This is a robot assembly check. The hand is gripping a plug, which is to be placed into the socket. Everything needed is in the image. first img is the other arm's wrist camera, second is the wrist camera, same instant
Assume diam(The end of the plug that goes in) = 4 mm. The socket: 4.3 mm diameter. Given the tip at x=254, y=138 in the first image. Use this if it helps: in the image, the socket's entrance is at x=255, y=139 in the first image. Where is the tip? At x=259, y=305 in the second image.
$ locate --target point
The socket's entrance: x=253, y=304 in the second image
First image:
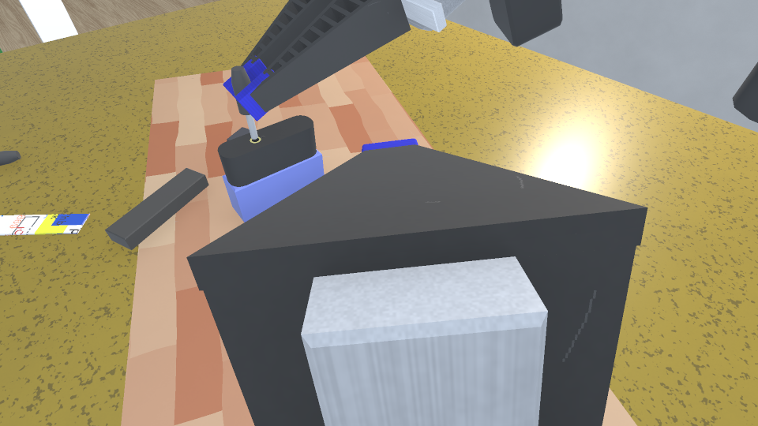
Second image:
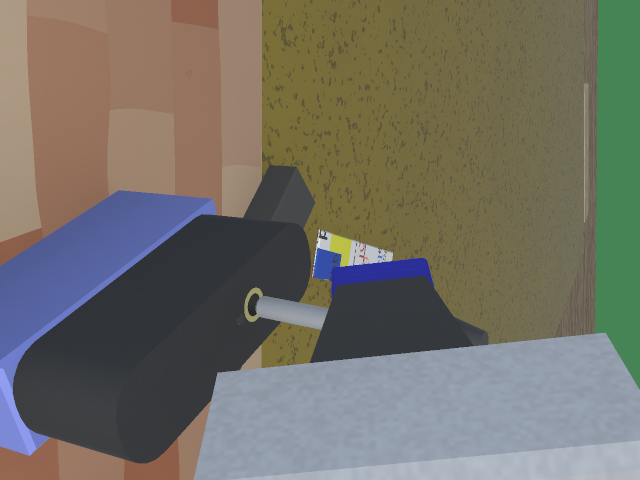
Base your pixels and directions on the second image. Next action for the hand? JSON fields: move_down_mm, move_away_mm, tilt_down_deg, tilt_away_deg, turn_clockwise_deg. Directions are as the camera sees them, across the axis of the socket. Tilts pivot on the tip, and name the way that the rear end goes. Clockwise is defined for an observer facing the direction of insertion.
{"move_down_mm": 0.0, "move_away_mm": -0.1, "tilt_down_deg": -2, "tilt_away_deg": -1, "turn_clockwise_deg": 0}
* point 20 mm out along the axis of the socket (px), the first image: x=248, y=110
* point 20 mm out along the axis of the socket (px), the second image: x=350, y=320
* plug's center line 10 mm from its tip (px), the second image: x=306, y=315
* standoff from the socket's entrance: 1.2 mm
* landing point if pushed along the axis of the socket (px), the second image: x=254, y=305
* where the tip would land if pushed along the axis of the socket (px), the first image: x=255, y=139
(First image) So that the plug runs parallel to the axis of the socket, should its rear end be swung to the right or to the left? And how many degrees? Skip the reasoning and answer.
1 degree right
